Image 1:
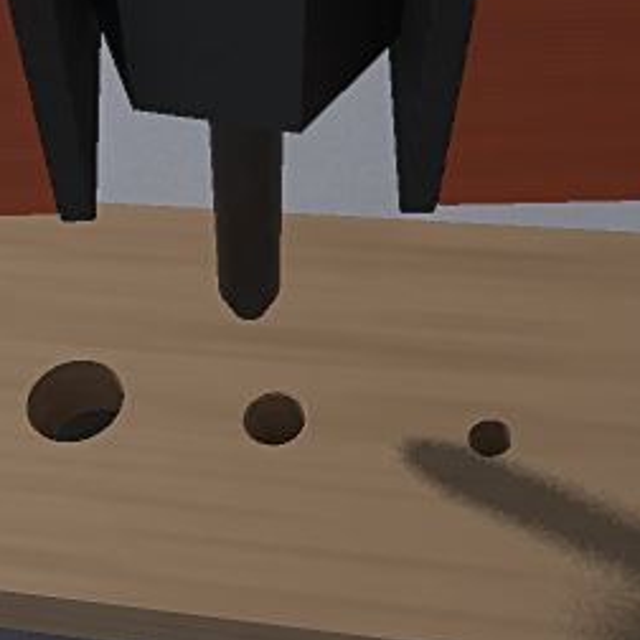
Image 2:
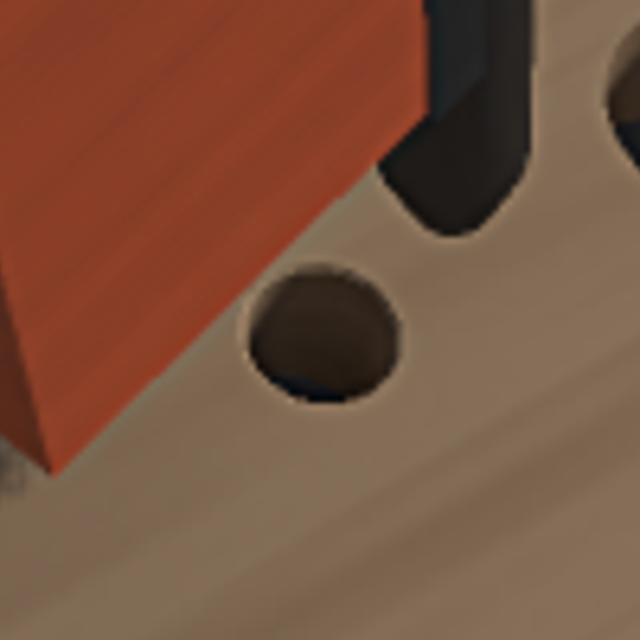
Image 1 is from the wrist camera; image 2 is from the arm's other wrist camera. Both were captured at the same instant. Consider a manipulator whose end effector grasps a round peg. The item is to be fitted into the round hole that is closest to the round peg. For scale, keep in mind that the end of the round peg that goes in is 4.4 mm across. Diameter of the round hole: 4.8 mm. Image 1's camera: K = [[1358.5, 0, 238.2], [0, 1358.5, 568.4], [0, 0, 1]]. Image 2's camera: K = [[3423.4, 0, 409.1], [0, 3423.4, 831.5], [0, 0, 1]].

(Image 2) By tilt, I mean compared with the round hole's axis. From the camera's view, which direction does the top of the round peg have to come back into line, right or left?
Right
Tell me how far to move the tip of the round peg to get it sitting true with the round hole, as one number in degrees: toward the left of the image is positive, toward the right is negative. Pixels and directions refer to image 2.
10°
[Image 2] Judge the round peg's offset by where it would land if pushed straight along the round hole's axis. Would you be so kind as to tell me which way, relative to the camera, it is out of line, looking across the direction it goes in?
Toward the camera
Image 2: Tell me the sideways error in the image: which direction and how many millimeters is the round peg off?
Right, 2.6 mm
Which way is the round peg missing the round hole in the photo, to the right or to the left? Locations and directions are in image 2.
It's missing it to the right.
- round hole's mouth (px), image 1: (275, 418)
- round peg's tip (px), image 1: (249, 305)
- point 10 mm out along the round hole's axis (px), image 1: (258, 340)
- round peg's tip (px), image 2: (452, 197)
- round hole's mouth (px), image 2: (320, 334)
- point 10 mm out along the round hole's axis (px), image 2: (368, 164)
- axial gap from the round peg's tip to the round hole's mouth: 1.08 cm
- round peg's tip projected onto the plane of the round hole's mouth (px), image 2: (393, 378)
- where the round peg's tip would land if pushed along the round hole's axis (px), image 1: (268, 391)
